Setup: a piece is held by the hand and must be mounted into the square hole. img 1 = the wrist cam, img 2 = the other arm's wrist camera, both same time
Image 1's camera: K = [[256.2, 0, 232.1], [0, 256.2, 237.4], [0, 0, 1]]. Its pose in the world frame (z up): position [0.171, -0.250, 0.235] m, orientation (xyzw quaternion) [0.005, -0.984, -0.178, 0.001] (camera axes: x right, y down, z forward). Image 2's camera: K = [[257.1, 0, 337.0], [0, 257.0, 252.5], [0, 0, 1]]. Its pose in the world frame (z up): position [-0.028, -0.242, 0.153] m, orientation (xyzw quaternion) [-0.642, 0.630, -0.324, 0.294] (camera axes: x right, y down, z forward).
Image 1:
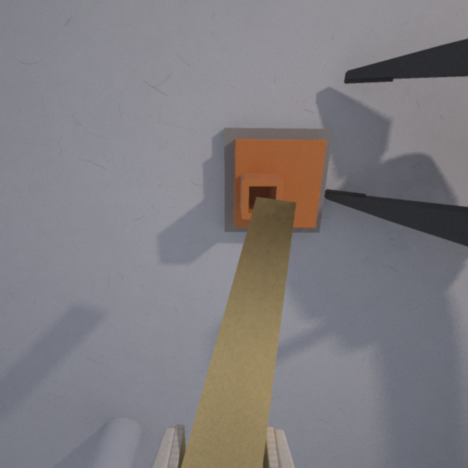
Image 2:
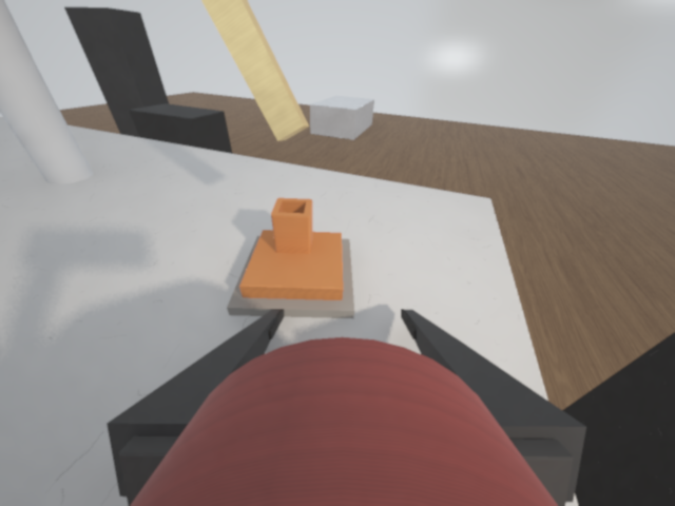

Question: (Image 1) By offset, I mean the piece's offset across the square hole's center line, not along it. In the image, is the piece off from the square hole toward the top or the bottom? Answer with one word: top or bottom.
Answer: top
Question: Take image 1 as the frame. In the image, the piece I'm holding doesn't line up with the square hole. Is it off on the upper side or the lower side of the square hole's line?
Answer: upper
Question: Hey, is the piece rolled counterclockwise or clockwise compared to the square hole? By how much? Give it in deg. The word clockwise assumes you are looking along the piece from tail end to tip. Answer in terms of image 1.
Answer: Clockwise, 1.2°
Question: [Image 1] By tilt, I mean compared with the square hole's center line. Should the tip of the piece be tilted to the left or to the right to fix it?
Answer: The tip should be tilted to the left.
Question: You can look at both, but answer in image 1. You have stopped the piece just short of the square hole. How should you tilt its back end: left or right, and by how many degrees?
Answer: Right, 13.8°
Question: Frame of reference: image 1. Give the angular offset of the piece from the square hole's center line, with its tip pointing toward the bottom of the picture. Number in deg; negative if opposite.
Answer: -29.0
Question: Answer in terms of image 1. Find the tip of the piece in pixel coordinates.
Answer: [274, 213]
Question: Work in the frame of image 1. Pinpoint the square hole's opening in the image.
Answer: [262, 199]
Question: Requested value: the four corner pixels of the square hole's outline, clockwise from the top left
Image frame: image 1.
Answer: [249, 186], [276, 186], [275, 213], [248, 213]
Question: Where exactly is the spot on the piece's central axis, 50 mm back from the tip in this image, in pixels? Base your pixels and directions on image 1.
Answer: [256, 304]
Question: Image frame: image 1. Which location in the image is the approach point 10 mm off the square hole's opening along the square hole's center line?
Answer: [263, 203]
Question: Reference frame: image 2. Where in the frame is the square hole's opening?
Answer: [292, 206]
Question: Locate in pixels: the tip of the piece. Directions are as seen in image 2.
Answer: [294, 133]
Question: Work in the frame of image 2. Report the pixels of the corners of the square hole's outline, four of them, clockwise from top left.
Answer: [282, 200], [306, 201], [303, 213], [277, 212]
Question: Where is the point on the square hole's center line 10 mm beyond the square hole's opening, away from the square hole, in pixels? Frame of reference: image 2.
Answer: [291, 194]
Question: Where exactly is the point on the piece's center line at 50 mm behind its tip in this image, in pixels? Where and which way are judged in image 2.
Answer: [250, 48]
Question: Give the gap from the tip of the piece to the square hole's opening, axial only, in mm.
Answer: 53.0 mm
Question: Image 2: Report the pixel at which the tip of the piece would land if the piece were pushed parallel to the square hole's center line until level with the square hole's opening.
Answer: [298, 206]
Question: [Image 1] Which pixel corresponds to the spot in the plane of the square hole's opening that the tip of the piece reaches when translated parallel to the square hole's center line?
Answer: [262, 193]
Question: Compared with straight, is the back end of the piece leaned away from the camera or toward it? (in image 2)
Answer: Away from the camera
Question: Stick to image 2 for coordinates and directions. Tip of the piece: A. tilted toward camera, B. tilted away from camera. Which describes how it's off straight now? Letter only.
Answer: A
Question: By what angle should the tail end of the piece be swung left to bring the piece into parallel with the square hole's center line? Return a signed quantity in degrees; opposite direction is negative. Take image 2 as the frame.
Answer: -26.4
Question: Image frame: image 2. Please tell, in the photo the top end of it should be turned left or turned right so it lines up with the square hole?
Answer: right
